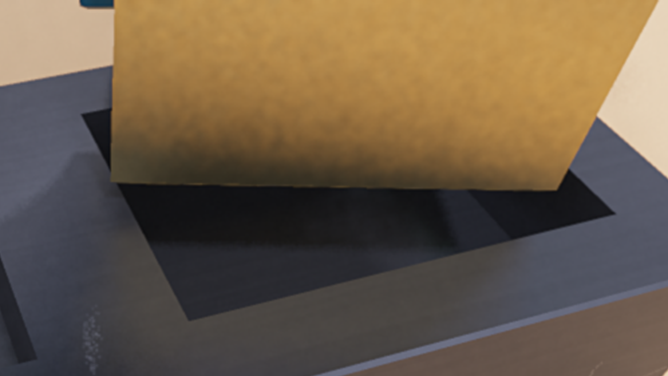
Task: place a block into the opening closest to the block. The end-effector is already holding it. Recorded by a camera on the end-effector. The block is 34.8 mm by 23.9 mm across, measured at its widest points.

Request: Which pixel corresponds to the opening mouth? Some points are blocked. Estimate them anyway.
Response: (332, 161)
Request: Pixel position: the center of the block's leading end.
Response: (311, 102)
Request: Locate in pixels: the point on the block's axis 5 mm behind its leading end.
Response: (323, 50)
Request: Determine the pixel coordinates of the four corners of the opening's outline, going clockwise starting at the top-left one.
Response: (80, 113), (438, 43), (616, 214), (188, 321)
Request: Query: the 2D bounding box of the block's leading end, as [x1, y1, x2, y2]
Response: [118, 29, 542, 190]
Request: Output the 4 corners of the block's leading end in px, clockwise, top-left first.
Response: (120, 29), (472, 34), (542, 190), (118, 183)
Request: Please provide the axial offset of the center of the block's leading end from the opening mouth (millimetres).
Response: 2.1 mm
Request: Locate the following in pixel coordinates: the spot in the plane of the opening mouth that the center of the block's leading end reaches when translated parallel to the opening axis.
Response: (306, 122)
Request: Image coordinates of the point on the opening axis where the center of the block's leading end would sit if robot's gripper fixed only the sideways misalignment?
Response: (338, 141)
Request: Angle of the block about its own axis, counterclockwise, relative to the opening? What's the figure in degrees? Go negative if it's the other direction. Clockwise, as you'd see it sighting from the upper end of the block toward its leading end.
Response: -20
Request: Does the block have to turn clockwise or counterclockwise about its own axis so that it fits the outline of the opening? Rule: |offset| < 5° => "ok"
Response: Counterclockwise
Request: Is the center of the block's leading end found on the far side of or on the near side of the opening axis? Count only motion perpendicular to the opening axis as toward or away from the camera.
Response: Far side
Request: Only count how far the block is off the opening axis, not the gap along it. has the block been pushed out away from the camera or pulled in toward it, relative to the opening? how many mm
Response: pushed out away from the camera, 4.8 mm
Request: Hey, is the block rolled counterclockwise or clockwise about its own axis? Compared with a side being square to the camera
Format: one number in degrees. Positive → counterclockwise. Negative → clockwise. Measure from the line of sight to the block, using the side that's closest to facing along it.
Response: +15
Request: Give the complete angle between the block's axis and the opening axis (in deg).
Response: 0°
